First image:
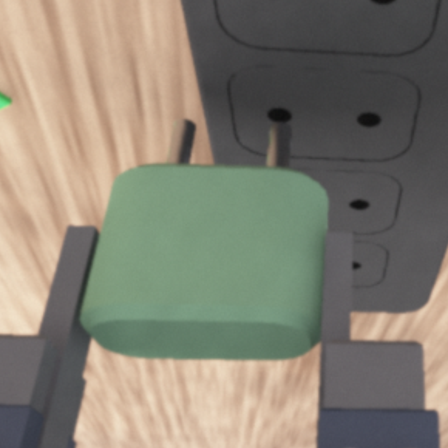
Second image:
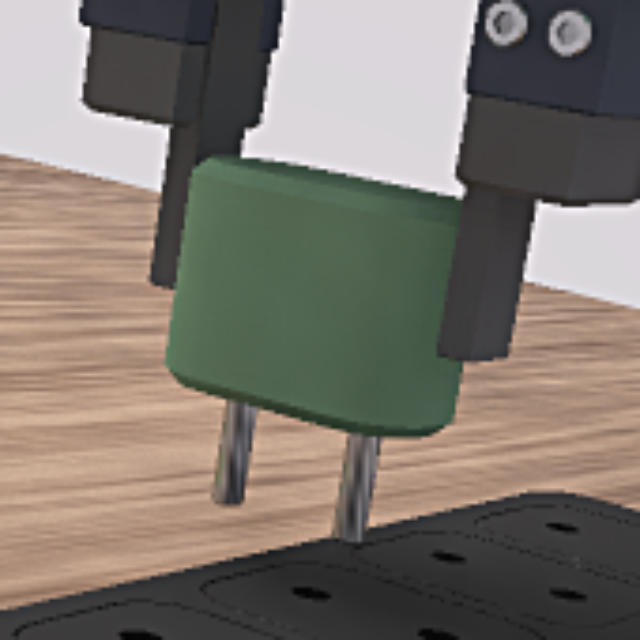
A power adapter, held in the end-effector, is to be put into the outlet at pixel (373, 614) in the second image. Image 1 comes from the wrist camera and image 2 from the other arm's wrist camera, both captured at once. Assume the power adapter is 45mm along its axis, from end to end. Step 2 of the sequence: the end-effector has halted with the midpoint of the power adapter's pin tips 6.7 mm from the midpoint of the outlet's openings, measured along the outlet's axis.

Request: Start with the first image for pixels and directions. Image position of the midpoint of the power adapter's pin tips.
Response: (233, 125)
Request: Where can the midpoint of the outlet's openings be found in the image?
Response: (324, 117)
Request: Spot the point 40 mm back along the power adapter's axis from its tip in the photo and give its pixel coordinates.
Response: (207, 314)
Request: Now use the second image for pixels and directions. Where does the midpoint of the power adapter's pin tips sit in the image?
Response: (285, 522)
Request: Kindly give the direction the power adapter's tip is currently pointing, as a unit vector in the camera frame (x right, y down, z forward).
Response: [-0.15, 0.95, 0.26]
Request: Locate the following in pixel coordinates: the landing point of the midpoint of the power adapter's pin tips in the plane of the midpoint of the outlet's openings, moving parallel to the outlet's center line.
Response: (278, 570)
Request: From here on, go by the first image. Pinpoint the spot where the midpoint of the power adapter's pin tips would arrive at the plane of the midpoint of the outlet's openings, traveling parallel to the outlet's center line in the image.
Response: (237, 99)
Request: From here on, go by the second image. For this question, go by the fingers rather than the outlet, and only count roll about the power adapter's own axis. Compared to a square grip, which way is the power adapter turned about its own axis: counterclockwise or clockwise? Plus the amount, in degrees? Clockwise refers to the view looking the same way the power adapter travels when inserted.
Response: 0°
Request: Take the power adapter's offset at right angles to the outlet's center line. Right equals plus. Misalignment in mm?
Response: -13.0 mm
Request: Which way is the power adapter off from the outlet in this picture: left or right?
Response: left
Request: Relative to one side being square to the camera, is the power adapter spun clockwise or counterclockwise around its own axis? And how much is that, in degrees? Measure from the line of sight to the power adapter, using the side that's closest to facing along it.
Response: Clockwise, 31°
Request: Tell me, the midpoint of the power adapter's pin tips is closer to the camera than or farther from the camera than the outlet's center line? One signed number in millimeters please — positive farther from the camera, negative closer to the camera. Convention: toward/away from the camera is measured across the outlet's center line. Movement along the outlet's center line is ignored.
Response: +13.2
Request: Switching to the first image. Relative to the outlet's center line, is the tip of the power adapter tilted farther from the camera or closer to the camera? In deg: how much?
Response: 0°
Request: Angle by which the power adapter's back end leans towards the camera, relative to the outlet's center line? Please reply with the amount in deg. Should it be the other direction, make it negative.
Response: 0
